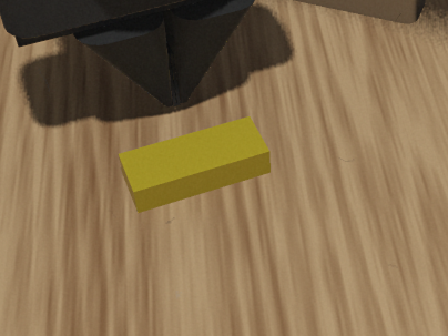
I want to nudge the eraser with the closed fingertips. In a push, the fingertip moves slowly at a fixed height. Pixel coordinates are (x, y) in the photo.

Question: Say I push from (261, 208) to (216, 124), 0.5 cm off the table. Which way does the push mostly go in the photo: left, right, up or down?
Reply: up

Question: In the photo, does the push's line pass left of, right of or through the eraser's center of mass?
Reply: Right of it

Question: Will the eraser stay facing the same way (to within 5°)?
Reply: No.
